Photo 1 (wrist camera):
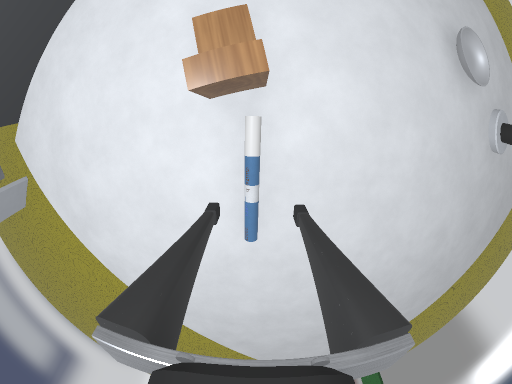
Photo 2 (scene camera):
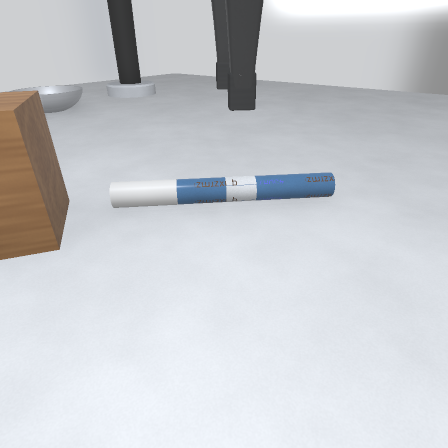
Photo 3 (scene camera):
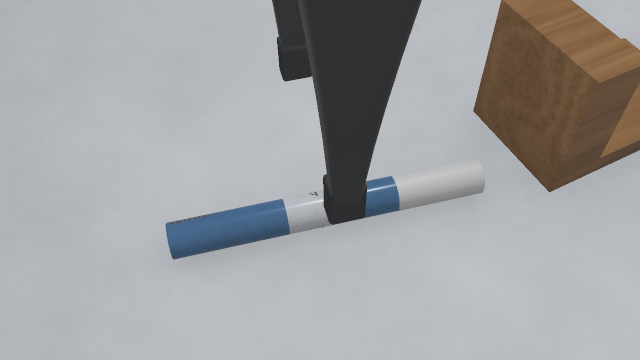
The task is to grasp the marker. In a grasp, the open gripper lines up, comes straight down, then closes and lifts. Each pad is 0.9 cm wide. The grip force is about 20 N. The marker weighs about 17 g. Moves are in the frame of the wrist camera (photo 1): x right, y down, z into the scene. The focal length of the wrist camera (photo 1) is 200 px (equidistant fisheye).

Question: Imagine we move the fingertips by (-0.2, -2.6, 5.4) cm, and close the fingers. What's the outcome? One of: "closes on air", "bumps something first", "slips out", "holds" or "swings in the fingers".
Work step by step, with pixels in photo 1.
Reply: Open fingertips: (226, 181) and (282, 182)
Their height above the table: 0.4 cm
Way in: clear.
The fingers overlap it by 1.2 cm from their tips.
Width at the pads: 1.5 cm
Once gripped, the pads press on it head-on.
Weight: about 17 g
Center of mass: (251, 182), 0.0 cm horizontally from the middle of where it's gripped
The pads can hold that.
Answer: holds

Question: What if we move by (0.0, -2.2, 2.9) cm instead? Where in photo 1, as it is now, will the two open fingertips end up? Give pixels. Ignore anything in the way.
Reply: (225, 184) and (288, 185)

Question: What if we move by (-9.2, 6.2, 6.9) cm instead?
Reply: (162, 250) and (206, 255)

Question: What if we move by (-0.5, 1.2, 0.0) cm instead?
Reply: (214, 223) and (287, 225)

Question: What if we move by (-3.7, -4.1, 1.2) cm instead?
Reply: (184, 163) and (249, 163)
